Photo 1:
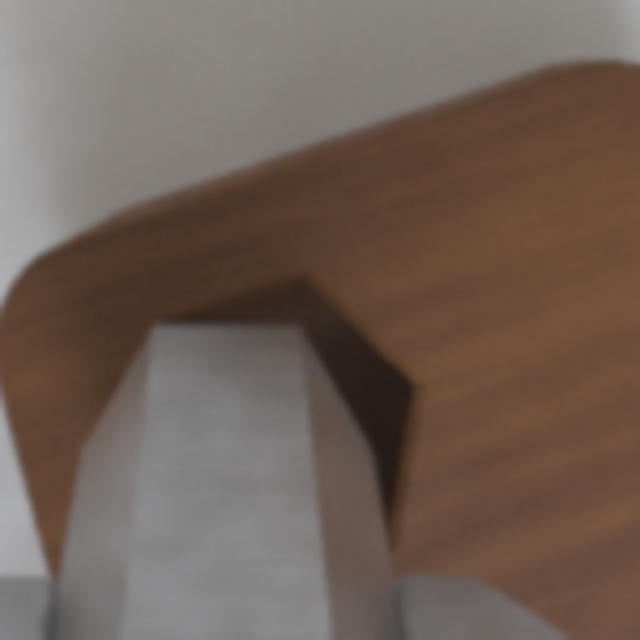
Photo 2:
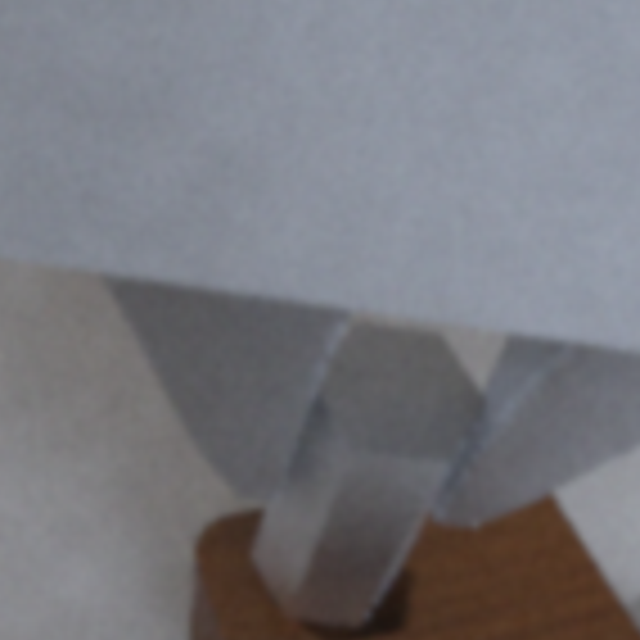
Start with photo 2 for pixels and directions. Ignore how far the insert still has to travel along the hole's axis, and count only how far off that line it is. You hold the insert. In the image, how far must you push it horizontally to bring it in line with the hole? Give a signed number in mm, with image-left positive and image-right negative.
-3.6 mm

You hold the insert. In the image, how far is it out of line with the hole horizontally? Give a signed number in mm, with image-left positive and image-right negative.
+3.6 mm

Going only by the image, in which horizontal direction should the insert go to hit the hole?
Rightward

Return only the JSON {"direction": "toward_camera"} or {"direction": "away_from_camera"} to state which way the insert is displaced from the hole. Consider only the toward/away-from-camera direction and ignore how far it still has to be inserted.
{"direction": "toward_camera"}

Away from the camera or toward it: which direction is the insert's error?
Toward the camera.

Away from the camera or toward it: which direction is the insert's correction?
Away from the camera.

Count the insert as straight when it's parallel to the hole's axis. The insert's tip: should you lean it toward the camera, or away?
toward

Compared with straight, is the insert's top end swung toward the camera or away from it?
The top end is swung toward the camera.

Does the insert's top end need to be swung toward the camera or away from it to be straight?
The top end needs to be swung away from the camera.

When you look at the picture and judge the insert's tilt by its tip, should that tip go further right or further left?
The tip should go further right.

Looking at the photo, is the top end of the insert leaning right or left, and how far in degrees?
Right, 7.3°

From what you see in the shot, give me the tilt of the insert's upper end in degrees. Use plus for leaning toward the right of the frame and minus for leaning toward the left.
7.3°

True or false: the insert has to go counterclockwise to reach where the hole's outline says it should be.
True.
